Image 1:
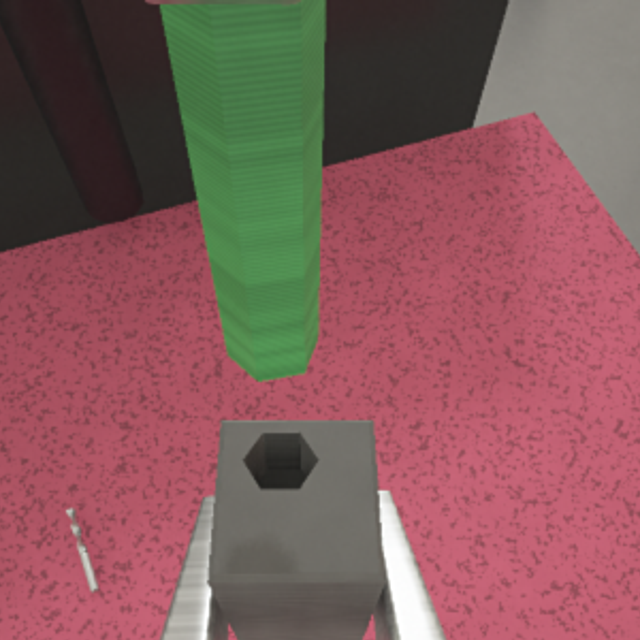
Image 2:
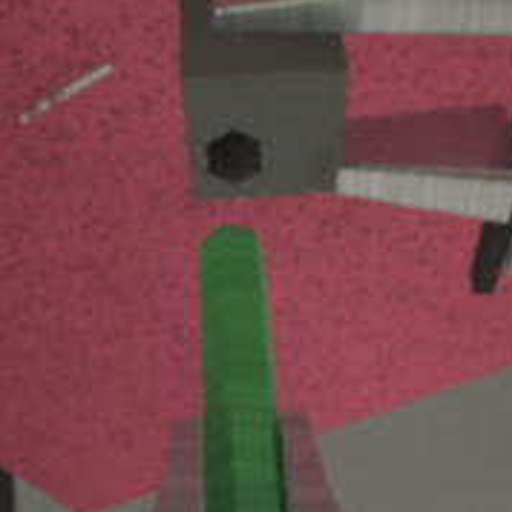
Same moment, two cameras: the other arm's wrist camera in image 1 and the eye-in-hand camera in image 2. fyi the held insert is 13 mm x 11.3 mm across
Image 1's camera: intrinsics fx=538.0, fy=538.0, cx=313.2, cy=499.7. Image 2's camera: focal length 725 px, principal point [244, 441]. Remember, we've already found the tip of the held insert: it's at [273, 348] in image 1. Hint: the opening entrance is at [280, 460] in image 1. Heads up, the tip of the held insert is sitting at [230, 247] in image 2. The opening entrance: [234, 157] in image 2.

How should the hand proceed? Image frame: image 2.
Roll the held insert 13 deg clockwise, as seen from its rear end. Move the held insert 2 mm right. Then guide it straight in.
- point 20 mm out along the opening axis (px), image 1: [274, 390]
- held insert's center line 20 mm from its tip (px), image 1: [262, 217]
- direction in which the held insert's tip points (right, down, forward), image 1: [-0.01, 0.46, 0.89]
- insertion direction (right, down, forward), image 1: [-0.01, 0.46, 0.89]
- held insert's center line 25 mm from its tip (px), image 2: [237, 348]
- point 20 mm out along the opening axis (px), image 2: [239, 222]
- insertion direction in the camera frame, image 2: [-0.05, -0.85, 0.52]
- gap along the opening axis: 27 mm
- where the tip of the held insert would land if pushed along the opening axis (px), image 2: [225, 157]
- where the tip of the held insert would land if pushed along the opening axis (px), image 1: [281, 451]
